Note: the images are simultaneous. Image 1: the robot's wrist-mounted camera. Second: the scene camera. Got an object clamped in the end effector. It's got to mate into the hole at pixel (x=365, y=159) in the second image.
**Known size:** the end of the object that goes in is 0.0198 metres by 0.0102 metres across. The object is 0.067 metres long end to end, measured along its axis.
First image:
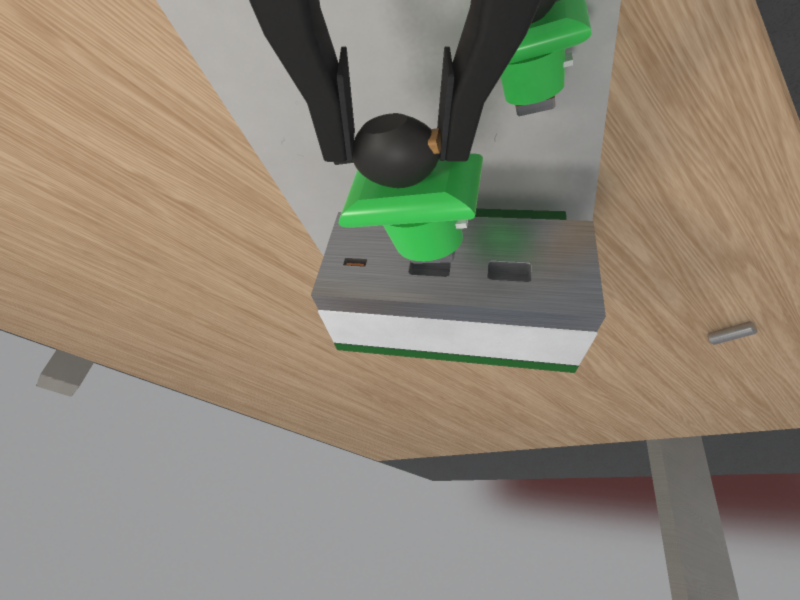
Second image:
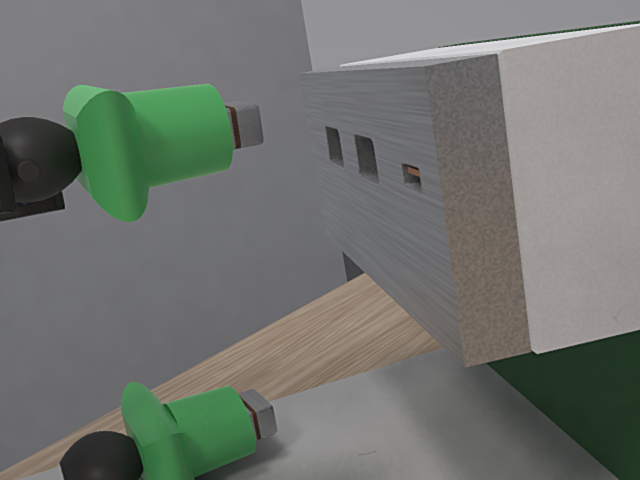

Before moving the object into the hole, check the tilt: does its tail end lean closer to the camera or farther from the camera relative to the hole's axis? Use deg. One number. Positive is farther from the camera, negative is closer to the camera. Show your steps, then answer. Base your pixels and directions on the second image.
If it were straight, the object would be seen about 85° from end-on
It's seen about 73° from end-on
Its tail end leans 85 - 73 = 12° closer to the camera, so its leading end points farther from the camera
Answer: -12

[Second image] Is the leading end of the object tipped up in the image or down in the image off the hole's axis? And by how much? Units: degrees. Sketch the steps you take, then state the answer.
Leading end at [250, 121]
50 mm back along its center line: [51, 155]
If it were straight, that would be at [54, 157]
The difference has a component of 0.6 px up in the image
At about 4.14 px/mm, that's 0.6 / 4.14 = 0.1 mm
Its tail end leans asin(0.1 / 50) = 0° that way
Answer: 0°

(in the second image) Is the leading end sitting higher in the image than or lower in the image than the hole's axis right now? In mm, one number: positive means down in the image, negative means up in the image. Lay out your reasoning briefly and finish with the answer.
Leading end at [250, 121], hole at [365, 159]
Gap along the axis ≈ 27.7 mm
Pushed straight in, it lands at [352, 103]
Its miss has a component of 57.4 px up in the image
Scale that way ≈ 3.82 px/mm
Offset = 57.4 / 3.82 = 15.0 mm
Answer: -15.0

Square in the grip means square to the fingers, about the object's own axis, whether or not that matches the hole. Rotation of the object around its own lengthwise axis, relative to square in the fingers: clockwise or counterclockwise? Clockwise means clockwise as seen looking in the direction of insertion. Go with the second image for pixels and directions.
Clockwise

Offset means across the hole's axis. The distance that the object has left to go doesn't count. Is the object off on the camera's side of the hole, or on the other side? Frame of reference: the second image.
the other side

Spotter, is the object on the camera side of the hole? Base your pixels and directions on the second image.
No
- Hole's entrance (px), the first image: [429, 266]
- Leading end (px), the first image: [433, 254]
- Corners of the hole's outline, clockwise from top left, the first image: [411, 256], [451, 258], [449, 276], [408, 274]
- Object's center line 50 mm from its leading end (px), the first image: [400, 165]
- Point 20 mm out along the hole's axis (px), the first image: [427, 240]
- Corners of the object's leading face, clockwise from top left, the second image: [236, 101], [258, 104], [264, 143], [242, 137]
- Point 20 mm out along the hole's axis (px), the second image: [291, 173]
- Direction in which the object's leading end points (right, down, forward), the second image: [0.92, -0.21, 0.34]
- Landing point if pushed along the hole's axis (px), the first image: [436, 289]
